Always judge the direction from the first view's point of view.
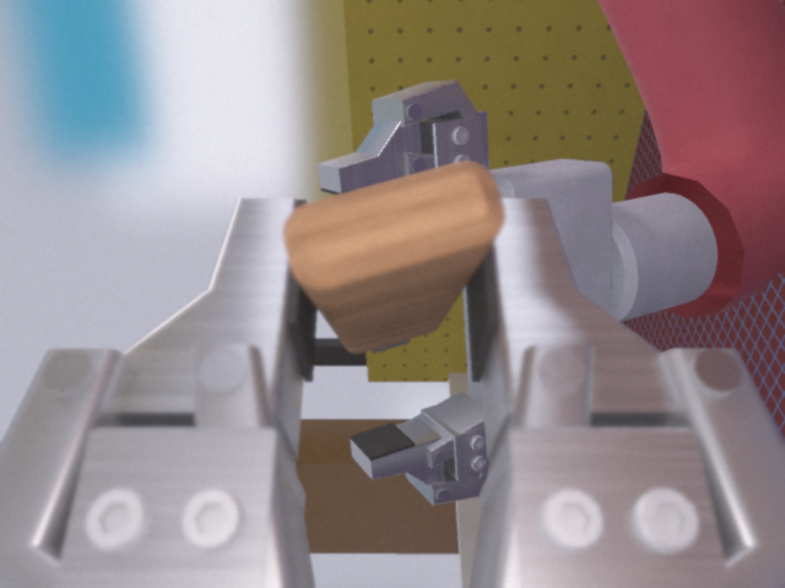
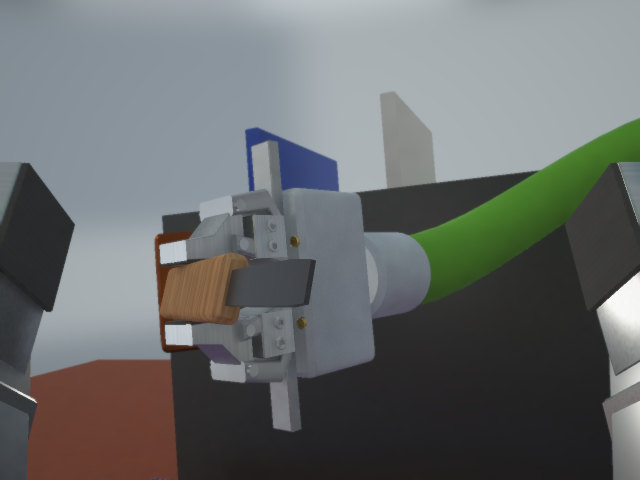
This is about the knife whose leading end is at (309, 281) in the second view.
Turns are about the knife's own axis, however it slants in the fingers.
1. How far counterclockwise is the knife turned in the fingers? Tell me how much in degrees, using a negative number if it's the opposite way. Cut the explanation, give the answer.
16
